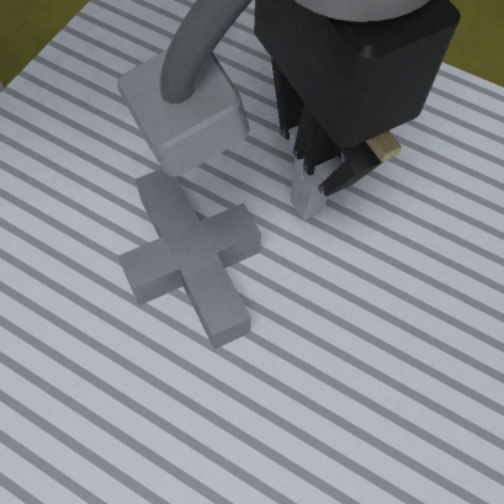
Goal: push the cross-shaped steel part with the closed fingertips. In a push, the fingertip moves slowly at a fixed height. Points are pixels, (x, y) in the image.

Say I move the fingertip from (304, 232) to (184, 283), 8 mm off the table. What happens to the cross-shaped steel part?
It slides, and turns clockwise by about 20° (seen from above).
